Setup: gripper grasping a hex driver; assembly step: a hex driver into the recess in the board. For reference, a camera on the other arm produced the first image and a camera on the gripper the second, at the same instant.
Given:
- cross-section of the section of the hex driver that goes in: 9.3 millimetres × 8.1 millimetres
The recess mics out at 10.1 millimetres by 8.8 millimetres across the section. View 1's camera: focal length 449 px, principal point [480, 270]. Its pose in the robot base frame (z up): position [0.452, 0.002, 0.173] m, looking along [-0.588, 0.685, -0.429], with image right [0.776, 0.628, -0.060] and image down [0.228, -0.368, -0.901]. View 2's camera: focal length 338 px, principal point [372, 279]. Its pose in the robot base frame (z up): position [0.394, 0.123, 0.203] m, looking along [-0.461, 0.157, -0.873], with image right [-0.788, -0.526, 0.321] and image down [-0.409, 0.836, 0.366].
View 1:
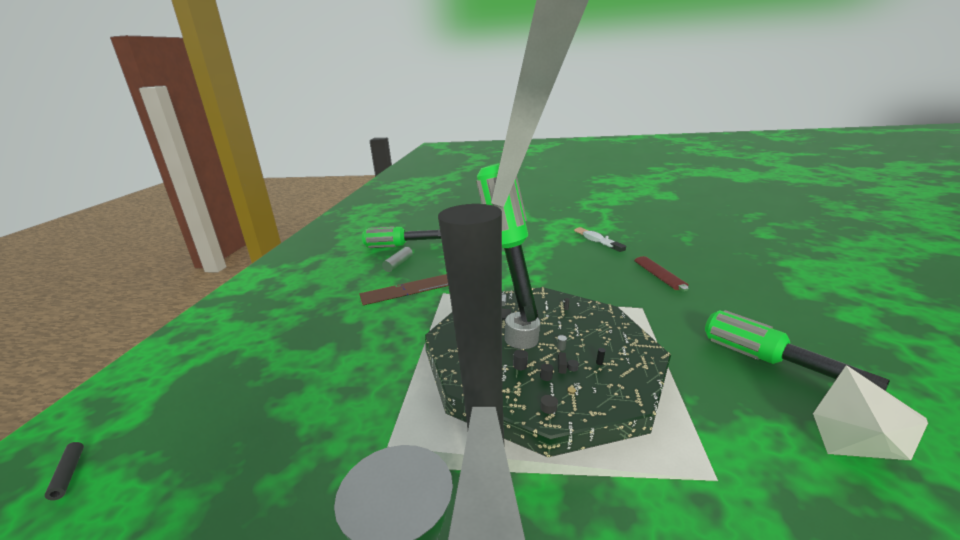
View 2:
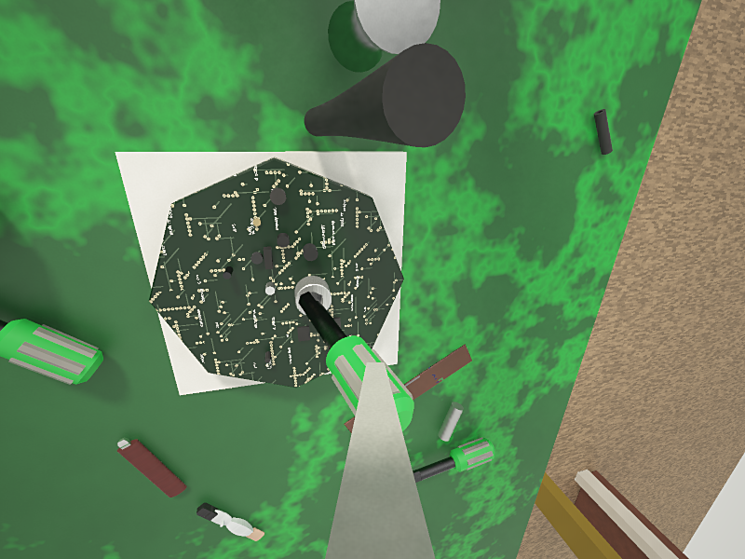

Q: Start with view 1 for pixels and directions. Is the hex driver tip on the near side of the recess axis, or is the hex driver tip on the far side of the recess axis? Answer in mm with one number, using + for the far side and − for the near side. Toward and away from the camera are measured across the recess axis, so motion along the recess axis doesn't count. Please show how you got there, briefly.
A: View 1: tip at [530, 319], recess at [522, 320]
View 2: tip at [306, 298], recess at [313, 300]
Let g be the gap along the axis, d the offset away from view 1's camera, and s the offset to the right in view 1
s ≈ 4.0 mm
In view 1 it looks 0.8 mm out along the axis: 0.85 g + 0.53 d = 0.8
In view 2 it looks -1.9 mm out along the axis: 0.44 g + 0.89 d - 0.13 s = -1.9
Solving: g = 2.8 mm, d = -2.9 mm
Final answer: -2.9
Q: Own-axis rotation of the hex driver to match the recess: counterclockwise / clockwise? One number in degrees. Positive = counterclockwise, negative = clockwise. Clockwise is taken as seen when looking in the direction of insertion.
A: 17
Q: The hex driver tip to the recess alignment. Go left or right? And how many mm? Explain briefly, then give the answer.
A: Tip at [530, 319], recess at [522, 320]
Gap along the axis ≈ 2.9 mm
Pushed straight in, it lands at [529, 324]
Its miss has a component of 7.3 px right
Scale that way ≈ 1.84 px/mm
Offset = 7.3 / 1.84 = 4.0 mm
Final answer: Left, 4.0 mm
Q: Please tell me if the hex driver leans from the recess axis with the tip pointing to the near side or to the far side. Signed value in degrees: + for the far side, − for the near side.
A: -8
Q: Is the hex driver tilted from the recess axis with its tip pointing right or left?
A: Right
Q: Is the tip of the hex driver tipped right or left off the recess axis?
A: Right
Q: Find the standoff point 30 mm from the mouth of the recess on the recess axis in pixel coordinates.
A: [526, 271]
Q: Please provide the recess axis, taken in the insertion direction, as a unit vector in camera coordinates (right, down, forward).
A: [-0.03, 0.90, 0.44]
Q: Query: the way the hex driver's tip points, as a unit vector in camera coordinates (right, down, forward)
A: [0.25, 0.93, 0.27]
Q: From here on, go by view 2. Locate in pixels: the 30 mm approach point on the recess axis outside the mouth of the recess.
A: [319, 329]
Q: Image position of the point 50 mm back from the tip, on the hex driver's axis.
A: [350, 360]
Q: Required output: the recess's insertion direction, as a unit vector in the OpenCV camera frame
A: [-0.24, -0.37, 0.90]
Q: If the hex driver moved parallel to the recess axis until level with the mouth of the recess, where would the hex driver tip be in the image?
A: [305, 296]
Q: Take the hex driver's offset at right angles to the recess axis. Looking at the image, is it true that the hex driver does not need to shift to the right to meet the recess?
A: No
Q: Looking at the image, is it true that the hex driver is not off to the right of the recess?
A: Yes
